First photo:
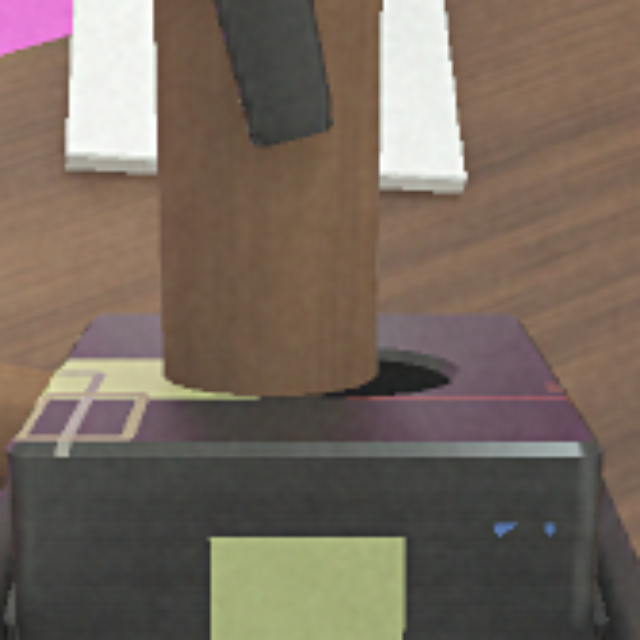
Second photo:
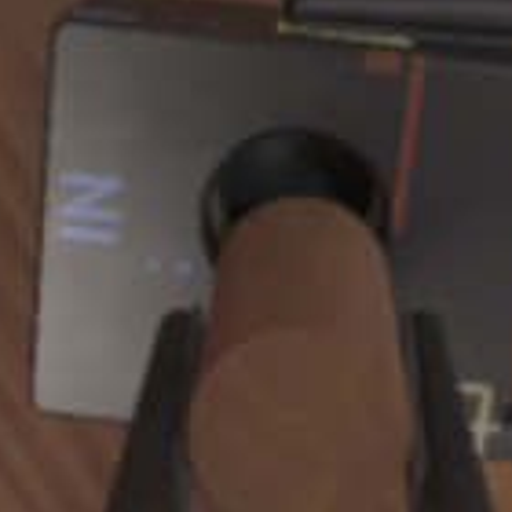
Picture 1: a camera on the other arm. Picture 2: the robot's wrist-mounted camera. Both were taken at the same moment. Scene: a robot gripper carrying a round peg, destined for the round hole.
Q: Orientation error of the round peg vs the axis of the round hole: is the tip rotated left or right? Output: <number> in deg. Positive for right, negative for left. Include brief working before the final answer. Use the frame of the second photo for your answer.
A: Tip at (301, 280)
30 mm back along its center line: (300, 375)
If it were straight, that would be at (300, 375)
The difference has a component of 0.0 px left
At about 10.89 px/mm, that's 0.0 / 10.89 = 0.0 mm
Its back end leans asin(0.0 / 30) = 0° that way
Answer: 0
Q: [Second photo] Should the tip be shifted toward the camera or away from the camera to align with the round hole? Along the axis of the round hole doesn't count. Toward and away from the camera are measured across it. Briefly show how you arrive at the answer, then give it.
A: The second photo: tip at (301, 280), round hole at (295, 222)
The first photo: tip at (270, 372), round hole at (342, 370)
Let g be the gap along the axis, d the offset away from the second photo's camera, and s the offset to the right in the second photo
s ≈ 0.7 mm
In the second photo it looks 6.3 mm out along the axis: 0.25 g + 0.97 d - 0.01 s = 6.3
In the first photo it looks -0.2 mm out along the axis: 0.98 g - 0.03 d - 0.21 s = -0.2
Solving: g = 0.1 mm, d = 6.5 mm
Answer: Toward
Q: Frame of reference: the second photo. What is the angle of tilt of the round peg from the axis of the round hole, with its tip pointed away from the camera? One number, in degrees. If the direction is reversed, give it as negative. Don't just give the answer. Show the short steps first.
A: If it were straight, the round peg would be seen about 17° from end-on
It's seen about 17° from end-on
Its back end leans 17 - 17 = 0°
Answer: 0
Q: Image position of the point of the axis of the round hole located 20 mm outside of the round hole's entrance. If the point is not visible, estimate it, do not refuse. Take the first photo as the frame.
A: (344, 140)
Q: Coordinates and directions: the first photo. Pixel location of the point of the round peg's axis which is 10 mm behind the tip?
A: (269, 258)
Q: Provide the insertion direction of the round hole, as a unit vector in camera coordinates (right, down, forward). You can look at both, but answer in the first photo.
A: [0.00, 0.95, 0.31]
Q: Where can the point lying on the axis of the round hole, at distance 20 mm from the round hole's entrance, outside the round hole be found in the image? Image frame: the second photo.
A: (294, 275)
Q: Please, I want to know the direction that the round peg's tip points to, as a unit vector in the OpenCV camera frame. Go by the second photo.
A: [0.00, -0.35, 0.94]
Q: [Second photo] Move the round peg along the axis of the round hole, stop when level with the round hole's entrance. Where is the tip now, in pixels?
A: (301, 280)
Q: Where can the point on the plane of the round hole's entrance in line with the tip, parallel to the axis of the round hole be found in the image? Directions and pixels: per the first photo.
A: (270, 373)
